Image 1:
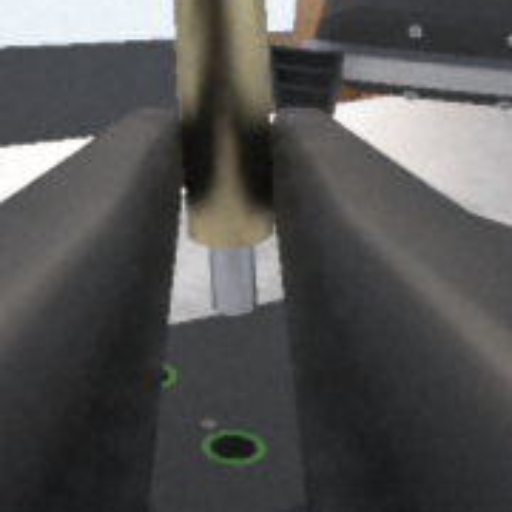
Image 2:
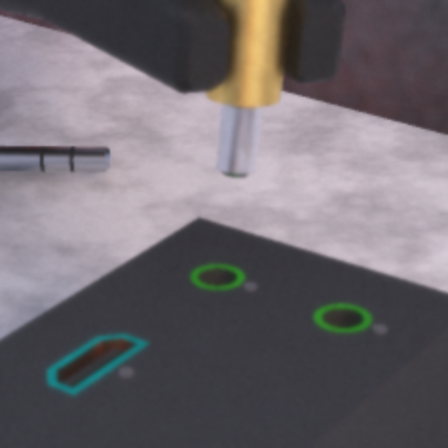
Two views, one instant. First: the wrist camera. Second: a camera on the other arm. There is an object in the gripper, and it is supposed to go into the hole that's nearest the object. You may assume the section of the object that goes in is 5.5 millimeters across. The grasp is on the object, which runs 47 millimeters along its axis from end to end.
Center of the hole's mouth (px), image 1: (233, 447)
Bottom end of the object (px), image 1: (234, 309)
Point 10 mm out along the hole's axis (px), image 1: (239, 381)
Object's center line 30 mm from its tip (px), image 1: (223, 76)
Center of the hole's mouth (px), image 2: (217, 277)
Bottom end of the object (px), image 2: (235, 173)
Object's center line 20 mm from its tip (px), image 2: (248, 32)
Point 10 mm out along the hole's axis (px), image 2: (218, 216)
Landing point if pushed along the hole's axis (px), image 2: (233, 286)
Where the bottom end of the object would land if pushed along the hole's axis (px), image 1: (225, 431)
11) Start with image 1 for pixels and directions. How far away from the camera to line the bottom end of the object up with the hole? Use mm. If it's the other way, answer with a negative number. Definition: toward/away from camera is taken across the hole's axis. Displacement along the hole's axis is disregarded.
-3.6
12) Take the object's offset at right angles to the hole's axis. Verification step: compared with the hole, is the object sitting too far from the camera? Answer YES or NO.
YES
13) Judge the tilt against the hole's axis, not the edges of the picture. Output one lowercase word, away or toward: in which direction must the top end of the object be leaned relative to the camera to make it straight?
away
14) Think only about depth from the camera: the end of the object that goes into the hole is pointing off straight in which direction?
Away from the camera
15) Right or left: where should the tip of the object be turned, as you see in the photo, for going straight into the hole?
left
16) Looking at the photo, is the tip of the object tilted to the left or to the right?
To the right.
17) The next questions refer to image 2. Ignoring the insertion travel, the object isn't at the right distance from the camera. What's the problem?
It's too close to the camera.
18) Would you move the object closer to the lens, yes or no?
No
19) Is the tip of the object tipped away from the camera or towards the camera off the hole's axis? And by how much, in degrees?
Towards, 6°
